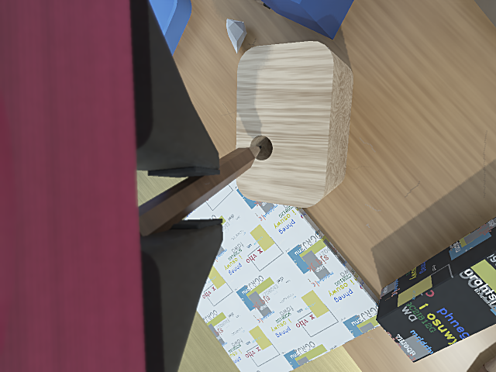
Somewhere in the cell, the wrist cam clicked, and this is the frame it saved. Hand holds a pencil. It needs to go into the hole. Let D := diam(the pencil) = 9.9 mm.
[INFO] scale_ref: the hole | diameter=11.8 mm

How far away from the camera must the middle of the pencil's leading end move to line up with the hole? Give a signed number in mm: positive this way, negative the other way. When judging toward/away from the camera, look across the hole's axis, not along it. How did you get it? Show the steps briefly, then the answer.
Leading end at [260, 146], hole at [261, 148]
Gap along the axis ≈ 0.2 mm
Pushed straight in, it lands at [260, 146]
Its miss has a component of 0.0 px away from the camera
Scale that way ≈ 1.92 px/mm
Offset = 0.0 / 1.92 = 0.0 mm
So: 0.0
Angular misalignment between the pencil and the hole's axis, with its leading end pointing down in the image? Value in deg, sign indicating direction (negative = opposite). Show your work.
Leading end at [260, 146]
50 mm back along its center line: [203, 185]
If it were straight, that would be at [197, 156]
The difference has a component of 29.9 px down in the image
At about 2.97 px/mm, that's 29.9 / 2.97 = 10.1 mm
Its tail end leans asin(10.1 / 50) = 12° that way, so its leading end points up in the image
So: -12
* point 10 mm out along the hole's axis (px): [251, 149]
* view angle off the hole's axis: 25 degrees
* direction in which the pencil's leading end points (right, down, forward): [0.43, -0.37, 0.83]
